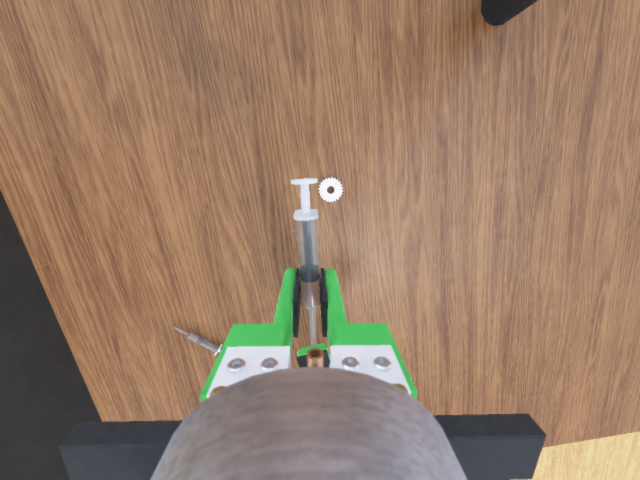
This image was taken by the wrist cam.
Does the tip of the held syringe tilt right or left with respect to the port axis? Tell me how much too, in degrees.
Right, 1°

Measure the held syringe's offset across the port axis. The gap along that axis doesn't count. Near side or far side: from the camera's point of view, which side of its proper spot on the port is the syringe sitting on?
Far side

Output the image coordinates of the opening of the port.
(314, 353)

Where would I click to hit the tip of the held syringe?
(313, 343)

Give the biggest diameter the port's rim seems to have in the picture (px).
11 px

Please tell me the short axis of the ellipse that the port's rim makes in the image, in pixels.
7 px

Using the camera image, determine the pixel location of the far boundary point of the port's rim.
(314, 349)

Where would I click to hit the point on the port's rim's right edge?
(320, 353)

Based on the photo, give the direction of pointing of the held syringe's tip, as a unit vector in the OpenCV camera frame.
[0.04, 0.96, 0.28]

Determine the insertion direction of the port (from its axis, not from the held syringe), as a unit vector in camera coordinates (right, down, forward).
[0.02, 0.96, 0.29]

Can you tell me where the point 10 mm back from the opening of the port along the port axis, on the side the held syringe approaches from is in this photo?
(314, 336)

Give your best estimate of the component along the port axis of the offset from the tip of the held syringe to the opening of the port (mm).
0.2 mm

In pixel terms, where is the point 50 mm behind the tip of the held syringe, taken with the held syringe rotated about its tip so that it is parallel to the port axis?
(310, 255)

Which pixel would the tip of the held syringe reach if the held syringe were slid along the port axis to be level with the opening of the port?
(313, 343)
